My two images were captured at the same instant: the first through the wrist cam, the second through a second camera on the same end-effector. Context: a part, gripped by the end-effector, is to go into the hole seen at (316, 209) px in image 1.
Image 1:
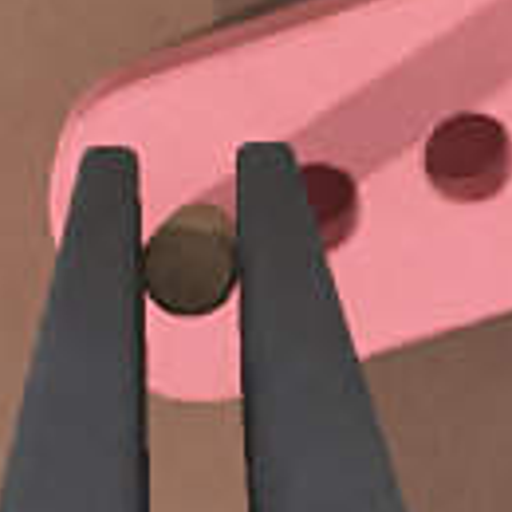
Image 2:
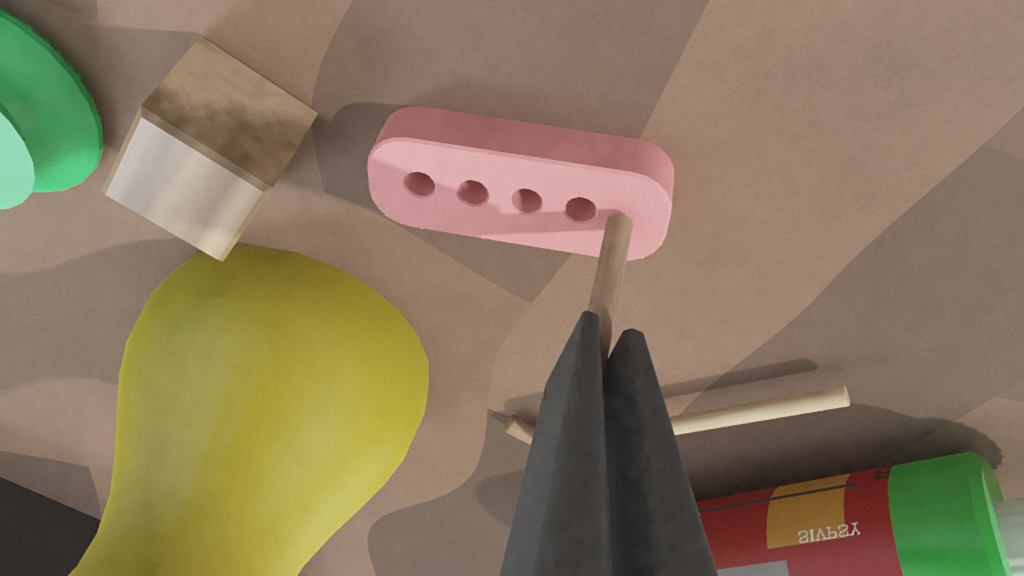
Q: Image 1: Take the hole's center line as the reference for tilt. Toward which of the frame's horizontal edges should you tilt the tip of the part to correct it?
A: Toward the top edge

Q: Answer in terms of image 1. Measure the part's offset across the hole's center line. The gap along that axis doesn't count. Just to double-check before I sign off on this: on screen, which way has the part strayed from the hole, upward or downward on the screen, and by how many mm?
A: Downward, 2 mm

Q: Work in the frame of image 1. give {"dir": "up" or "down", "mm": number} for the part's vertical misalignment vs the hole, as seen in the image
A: {"dir": "down", "mm": 2}

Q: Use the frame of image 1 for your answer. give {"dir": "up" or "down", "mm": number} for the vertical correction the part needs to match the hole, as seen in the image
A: {"dir": "up", "mm": 2}

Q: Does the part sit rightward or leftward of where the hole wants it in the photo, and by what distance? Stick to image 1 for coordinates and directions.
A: Leftward, 7 mm

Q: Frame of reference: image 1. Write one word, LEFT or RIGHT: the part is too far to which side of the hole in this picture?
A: LEFT

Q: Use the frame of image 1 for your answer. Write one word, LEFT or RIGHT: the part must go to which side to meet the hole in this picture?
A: RIGHT

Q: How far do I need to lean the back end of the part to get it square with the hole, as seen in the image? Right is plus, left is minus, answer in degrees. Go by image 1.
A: 2°

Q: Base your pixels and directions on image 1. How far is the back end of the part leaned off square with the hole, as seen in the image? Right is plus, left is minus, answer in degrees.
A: -2°
